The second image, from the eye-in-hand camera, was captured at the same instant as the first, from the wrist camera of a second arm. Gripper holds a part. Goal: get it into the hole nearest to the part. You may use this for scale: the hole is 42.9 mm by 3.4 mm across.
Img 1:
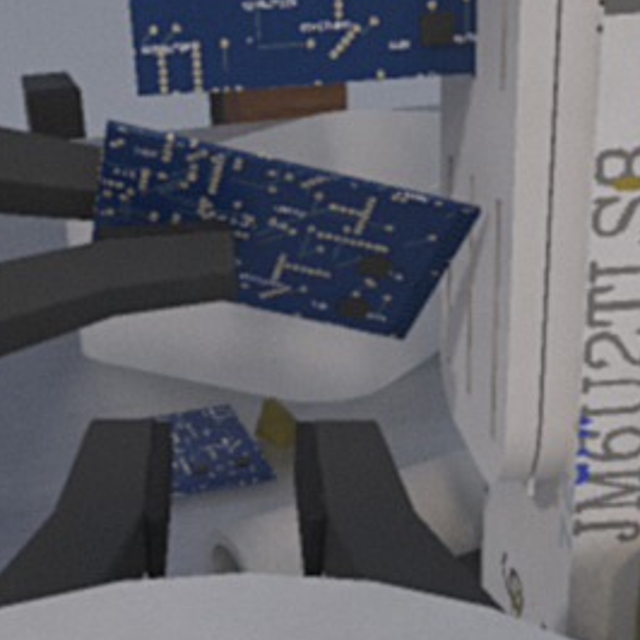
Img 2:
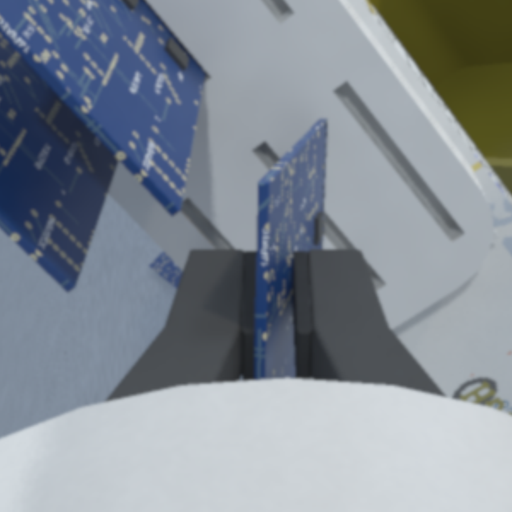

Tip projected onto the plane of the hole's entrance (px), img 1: [471, 277]
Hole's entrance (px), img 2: [321, 220]
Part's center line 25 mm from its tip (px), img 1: [309, 249]
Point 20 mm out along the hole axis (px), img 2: [326, 267]
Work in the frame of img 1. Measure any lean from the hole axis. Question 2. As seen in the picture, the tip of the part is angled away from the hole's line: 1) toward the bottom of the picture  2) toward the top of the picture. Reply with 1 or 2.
1
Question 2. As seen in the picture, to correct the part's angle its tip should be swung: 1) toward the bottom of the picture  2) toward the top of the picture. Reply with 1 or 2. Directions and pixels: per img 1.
2
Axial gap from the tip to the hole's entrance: 6 mm
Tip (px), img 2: [320, 219]
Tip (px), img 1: [439, 279]
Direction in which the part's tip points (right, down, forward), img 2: [0.17, -0.27, 0.95]
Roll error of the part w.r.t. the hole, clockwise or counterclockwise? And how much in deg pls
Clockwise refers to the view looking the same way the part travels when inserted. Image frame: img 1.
38° clockwise
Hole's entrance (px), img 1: [470, 290]
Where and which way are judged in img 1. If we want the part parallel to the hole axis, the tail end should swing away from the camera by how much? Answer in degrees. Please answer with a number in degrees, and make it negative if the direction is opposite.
5
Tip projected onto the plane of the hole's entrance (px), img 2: [318, 206]
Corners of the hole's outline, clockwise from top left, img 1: [470, 173], [474, 177], [469, 400], [466, 393]
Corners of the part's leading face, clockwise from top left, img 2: [319, 119], [328, 119], [320, 314], [312, 313]
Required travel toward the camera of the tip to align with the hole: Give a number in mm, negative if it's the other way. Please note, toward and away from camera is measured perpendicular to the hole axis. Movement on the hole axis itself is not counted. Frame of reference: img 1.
-2
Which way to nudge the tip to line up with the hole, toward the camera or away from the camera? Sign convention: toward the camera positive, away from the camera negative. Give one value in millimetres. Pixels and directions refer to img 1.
-2
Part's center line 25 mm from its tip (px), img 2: [301, 252]
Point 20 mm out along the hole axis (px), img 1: [363, 297]
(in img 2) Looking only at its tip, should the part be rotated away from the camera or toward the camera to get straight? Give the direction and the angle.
Toward the camera, 14°
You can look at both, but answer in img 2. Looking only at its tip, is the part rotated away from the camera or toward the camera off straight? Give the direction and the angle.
Away from the camera, 14°
